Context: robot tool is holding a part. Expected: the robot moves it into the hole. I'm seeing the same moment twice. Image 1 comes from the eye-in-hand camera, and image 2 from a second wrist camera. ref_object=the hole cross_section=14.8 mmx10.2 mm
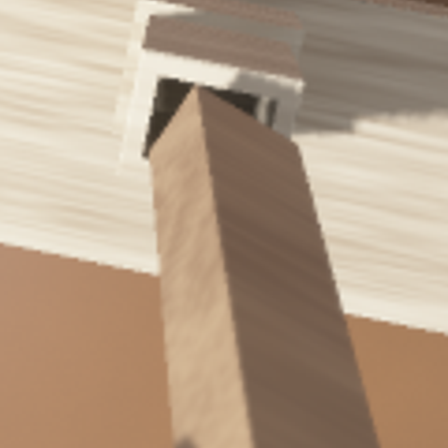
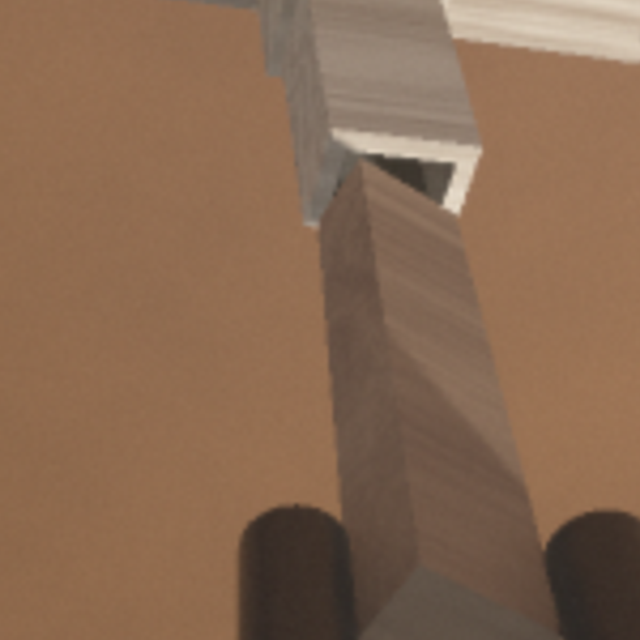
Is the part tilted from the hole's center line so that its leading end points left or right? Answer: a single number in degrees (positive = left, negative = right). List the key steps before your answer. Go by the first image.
Leading end at (223, 148)
50 mm back along its center line: (261, 365)
If it were straight, that would be at (233, 248)
The difference has a component of 34.3 px right
At about 10.98 px/mm, that's 34.3 / 10.98 = 3.1 mm
Its rear end leans asin(3.1 / 50) = 4° that way, so its leading end points left
Answer: 4

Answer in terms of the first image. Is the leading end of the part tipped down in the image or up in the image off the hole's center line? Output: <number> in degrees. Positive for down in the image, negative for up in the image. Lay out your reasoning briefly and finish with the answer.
Leading end at (223, 148)
50 mm back along its center line: (261, 365)
If it were straight, that would be at (233, 248)
The difference has a component of 120.0 px down in the image
At about 10.58 px/mm, that's 120.0 / 10.58 = 11.3 mm
Its rear end leans asin(11.3 / 50) = 13° that way, so its leading end points up in the image
Answer: -13

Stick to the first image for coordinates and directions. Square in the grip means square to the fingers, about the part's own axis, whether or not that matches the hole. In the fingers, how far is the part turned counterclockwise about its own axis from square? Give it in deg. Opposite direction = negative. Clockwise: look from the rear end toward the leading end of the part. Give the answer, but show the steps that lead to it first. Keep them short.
Across its leading end, its midline runs from (172, 118) to (274, 178)
Square in the fingers, that would run from (162, 147) to (285, 149)
So it's rolled about 30° clockwise
Answer: -30

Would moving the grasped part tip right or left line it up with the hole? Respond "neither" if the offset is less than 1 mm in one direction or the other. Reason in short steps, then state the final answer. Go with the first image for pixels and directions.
Leading end at (223, 148), hole at (209, 129)
Gap along the axis ≈ 7.3 mm
Pushed straight in, it lands at (222, 137)
Its miss has a component of 13.6 px right
Scale that way ≈ 8.24 px/mm
Offset = 13.6 / 8.24 = 1.7 mm
Answer: left

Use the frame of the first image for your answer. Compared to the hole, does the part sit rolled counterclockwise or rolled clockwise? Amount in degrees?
clockwise, 21 degrees

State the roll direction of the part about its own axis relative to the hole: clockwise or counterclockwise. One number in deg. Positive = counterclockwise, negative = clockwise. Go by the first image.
-21

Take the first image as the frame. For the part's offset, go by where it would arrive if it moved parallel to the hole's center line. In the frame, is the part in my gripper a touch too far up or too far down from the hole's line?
down

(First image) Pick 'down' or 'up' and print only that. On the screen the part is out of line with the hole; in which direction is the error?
down
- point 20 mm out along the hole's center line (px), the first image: (211, 159)
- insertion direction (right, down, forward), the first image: [0.09, -0.37, 0.93]
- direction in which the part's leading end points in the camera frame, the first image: [0.02, -0.57, 0.82]
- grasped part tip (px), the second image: (386, 217)
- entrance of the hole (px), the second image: (391, 189)
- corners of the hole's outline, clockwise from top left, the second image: (345, 149), (457, 163), (435, 226), (327, 214)
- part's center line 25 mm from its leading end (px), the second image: (401, 308)
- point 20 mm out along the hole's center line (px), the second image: (411, 287)
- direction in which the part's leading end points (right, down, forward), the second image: [0.02, -0.57, 0.82]
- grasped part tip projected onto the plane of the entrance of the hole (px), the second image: (379, 183)
